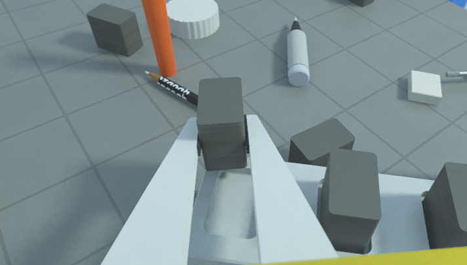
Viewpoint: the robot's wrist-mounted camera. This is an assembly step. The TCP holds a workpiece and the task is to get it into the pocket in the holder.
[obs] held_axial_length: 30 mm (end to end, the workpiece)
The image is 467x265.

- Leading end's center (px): (226, 145)
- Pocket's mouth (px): (237, 199)
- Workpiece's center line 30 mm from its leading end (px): (220, 99)
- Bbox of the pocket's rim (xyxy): [201, 164, 268, 240]
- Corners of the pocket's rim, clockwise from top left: (220, 164), (268, 170), (256, 240), (201, 232)
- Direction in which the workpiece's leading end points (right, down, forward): [0.00, 0.73, 0.68]
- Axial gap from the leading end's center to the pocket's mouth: 3 mm
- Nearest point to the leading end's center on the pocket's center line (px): (237, 195)
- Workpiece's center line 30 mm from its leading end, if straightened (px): (222, 102)
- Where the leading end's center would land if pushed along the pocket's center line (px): (226, 149)

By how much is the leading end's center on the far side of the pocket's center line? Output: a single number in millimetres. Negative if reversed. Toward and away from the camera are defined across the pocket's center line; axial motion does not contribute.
31

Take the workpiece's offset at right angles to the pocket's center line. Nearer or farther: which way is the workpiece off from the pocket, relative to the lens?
Farther

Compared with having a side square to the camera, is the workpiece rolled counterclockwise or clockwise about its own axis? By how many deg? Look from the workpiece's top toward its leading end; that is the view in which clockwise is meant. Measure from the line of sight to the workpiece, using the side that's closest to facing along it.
Clockwise, 5 degrees

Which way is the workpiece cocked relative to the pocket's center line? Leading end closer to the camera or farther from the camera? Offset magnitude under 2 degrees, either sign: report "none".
Closer

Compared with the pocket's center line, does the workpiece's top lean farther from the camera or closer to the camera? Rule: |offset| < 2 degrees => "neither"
Farther

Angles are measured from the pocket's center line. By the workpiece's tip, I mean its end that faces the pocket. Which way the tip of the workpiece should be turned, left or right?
It should be turned to the left.

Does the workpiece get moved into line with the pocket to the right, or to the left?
right

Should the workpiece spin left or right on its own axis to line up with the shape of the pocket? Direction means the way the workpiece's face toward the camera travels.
Left

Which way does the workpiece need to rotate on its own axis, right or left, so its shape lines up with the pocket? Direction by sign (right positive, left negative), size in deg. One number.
-13
